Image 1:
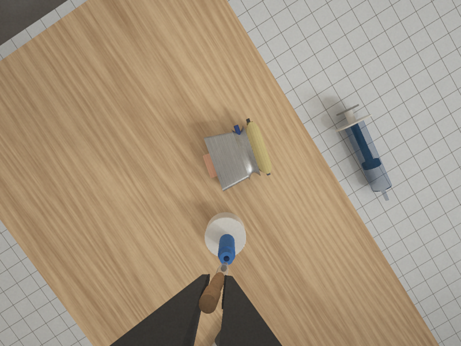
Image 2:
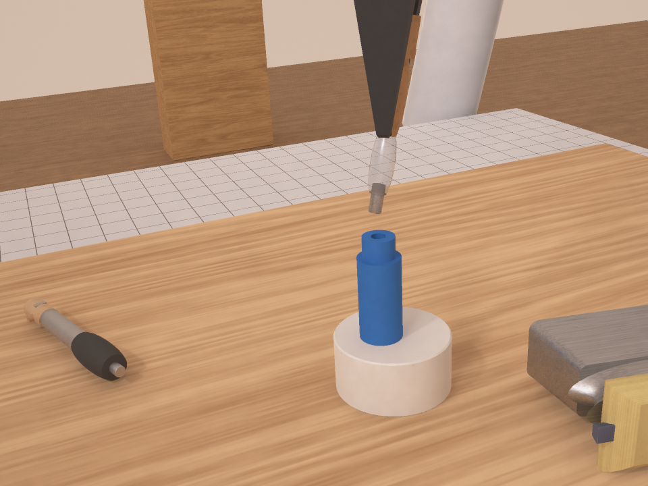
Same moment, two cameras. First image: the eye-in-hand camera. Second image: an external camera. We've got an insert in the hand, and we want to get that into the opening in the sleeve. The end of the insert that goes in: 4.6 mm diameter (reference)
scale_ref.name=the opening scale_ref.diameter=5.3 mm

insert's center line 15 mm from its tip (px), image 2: (381, 169)

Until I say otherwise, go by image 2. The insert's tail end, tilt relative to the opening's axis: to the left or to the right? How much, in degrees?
10 degrees right
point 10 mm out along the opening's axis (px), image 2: (377, 209)
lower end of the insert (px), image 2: (374, 212)
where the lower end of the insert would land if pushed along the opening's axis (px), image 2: (375, 235)
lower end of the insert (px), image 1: (225, 264)
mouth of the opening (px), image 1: (226, 258)
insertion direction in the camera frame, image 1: [0.00, -0.07, 1.00]
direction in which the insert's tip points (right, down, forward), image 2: [-0.13, 0.95, 0.29]
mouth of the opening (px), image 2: (378, 236)
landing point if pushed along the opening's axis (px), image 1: (225, 259)
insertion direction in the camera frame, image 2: [0.05, 0.92, 0.38]
